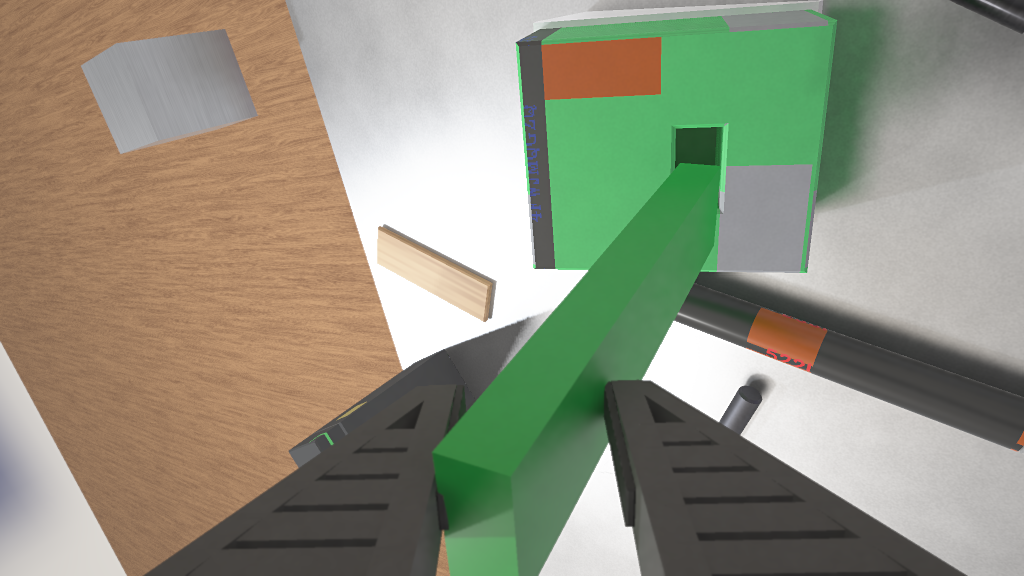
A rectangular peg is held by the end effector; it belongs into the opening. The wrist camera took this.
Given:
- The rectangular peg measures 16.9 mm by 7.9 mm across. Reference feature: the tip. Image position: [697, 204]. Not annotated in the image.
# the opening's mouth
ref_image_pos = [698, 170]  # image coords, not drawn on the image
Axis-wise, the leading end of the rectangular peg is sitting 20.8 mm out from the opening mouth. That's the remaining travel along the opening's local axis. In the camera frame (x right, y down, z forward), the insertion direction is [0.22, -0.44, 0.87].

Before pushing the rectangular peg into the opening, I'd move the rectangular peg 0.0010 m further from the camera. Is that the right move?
Not yet. That move goes the wrong way. Swing the rectangular peg's back end 14 deg to the right, pivoting on its tip. Move the rectangular peg 0.0010 m nearer to the camera. Then slide it straight in.
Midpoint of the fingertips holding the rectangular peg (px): [533, 398]
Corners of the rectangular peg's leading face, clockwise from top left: [680, 162], [721, 166], [713, 245], [675, 240]
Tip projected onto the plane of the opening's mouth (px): [694, 175]
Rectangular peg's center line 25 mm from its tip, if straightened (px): [701, 253]
